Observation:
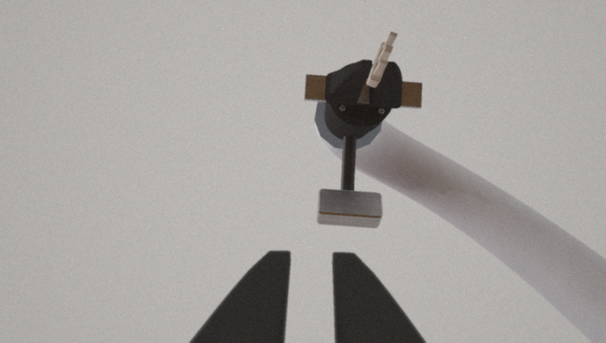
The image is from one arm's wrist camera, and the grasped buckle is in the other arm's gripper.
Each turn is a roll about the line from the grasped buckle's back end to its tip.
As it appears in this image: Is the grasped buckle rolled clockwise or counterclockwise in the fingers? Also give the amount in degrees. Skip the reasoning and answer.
Clockwise, 16°
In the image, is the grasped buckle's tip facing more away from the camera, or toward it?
Toward
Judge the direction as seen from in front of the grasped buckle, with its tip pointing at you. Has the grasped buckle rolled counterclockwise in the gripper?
No
